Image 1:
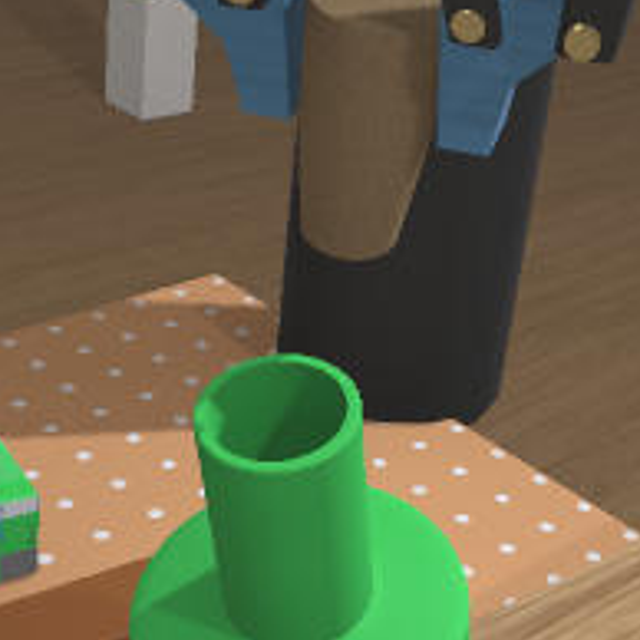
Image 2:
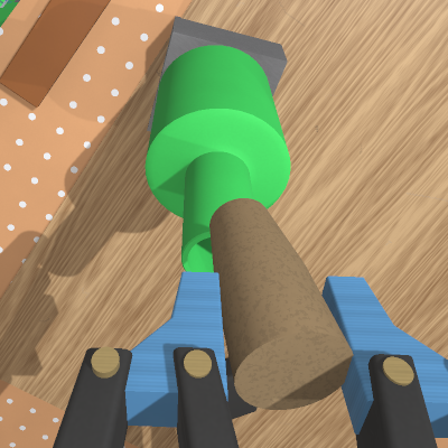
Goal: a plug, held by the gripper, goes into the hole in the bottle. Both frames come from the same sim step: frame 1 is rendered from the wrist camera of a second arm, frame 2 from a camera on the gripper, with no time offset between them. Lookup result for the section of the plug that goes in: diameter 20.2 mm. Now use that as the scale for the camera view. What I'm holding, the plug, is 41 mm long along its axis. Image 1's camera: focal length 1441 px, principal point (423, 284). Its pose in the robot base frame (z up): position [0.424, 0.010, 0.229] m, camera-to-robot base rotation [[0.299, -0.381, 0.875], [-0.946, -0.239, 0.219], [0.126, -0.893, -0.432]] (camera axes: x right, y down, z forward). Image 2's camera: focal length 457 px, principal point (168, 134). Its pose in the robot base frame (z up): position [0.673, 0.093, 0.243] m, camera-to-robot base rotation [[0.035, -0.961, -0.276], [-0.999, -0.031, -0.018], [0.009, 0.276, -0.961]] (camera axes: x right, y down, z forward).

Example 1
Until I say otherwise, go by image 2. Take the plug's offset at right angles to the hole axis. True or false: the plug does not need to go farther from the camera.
False
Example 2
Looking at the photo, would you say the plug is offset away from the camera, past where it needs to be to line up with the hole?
No
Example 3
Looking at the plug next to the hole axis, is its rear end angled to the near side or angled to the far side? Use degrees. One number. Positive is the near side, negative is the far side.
2.5
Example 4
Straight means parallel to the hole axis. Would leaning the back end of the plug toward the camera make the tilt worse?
Yes
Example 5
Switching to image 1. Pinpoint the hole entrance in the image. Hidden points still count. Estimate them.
(276, 409)
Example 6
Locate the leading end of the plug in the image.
(349, 229)
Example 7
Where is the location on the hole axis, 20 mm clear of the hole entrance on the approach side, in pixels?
(264, 307)
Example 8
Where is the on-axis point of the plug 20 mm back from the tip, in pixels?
(365, 122)
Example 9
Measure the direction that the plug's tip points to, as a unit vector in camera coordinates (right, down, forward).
[-0.15, 0.77, 0.63]
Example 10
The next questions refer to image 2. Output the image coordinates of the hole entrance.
(221, 260)
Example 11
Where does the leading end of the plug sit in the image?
(239, 222)
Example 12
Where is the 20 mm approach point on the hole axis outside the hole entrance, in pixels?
(224, 316)
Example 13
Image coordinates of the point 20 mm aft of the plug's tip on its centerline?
(261, 282)
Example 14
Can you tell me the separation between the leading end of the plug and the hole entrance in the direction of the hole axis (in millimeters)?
13.2
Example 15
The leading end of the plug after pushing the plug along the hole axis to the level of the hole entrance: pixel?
(236, 189)
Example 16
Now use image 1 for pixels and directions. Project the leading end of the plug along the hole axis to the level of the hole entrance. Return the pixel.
(353, 293)
